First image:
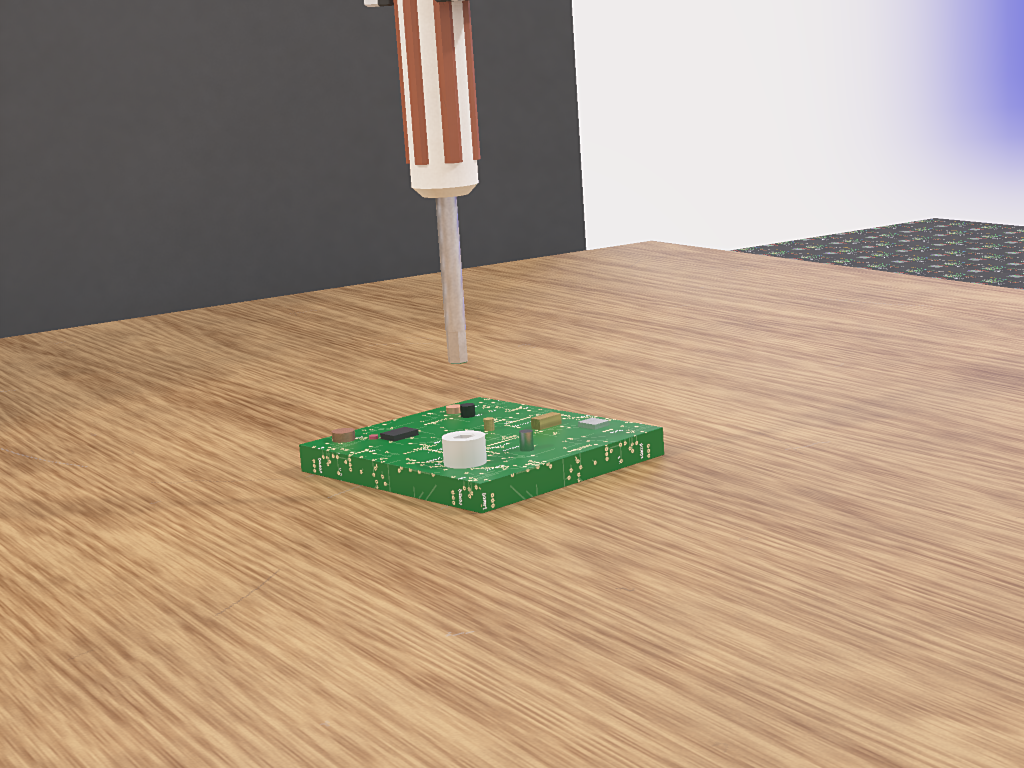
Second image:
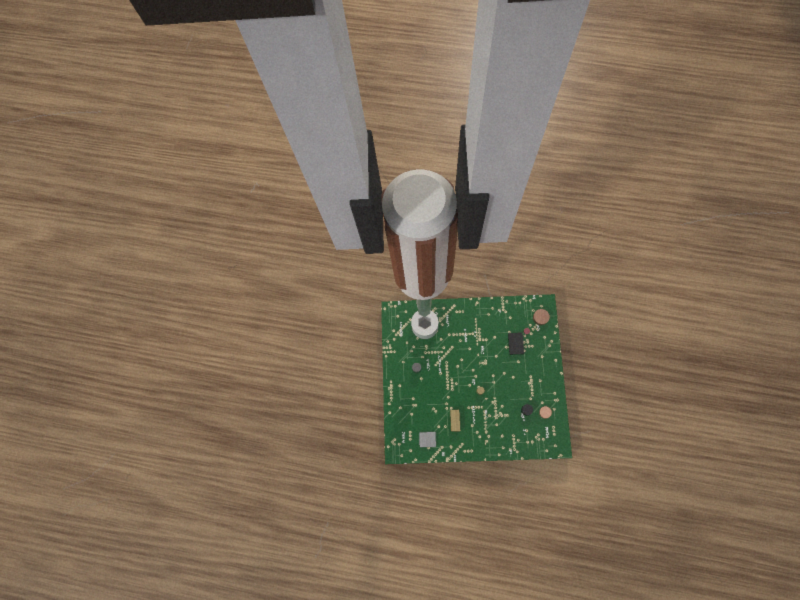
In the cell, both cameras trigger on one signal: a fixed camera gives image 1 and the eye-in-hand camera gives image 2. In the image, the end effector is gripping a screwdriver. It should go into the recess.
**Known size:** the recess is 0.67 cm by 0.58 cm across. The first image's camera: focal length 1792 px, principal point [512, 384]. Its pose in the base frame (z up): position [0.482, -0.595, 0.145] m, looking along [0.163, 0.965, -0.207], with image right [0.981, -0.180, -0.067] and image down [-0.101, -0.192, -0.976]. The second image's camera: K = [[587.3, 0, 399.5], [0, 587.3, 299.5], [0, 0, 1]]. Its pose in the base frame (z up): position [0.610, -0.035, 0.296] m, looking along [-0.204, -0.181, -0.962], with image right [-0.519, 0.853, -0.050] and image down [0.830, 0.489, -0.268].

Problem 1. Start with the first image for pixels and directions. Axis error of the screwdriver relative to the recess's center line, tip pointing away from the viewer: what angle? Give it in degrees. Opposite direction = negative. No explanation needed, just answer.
0
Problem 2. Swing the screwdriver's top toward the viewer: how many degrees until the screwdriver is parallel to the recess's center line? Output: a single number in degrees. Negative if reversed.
0
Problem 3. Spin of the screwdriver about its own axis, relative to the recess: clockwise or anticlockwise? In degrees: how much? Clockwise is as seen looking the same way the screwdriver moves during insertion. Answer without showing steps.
0°
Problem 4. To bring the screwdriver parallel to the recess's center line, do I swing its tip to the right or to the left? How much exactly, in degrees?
0°
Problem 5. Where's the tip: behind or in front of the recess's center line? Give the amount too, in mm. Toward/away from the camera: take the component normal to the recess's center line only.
0.1 mm behind
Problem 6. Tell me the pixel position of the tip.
[458, 362]
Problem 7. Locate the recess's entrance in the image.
[463, 435]
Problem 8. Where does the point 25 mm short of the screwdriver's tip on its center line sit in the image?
[452, 280]
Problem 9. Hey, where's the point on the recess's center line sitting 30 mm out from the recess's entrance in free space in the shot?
[456, 338]
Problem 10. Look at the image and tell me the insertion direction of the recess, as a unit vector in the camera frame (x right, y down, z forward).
[0.07, 0.98, 0.21]
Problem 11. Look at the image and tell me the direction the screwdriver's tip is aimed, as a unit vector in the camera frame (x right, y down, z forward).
[0.07, 0.98, 0.21]
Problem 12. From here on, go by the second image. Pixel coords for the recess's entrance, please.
[424, 322]
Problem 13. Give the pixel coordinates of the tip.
[424, 310]
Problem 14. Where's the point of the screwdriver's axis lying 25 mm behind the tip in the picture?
[423, 295]
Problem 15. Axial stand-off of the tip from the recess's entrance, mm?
22.7 mm
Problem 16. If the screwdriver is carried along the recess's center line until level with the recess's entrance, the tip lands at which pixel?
[424, 322]
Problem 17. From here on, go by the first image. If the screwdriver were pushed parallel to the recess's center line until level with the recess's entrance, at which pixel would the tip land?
[463, 435]
